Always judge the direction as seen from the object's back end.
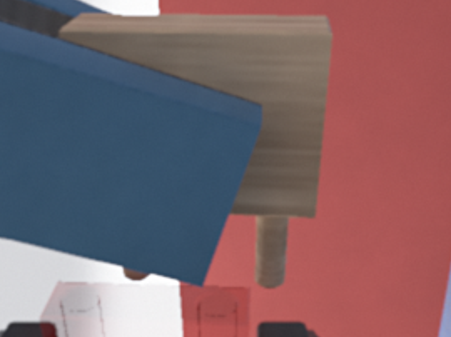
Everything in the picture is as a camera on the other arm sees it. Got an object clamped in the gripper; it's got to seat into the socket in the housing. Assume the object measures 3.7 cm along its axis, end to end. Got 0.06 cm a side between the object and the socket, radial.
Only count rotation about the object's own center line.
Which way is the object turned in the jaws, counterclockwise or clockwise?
clockwise

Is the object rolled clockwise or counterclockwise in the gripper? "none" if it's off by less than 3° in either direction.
none
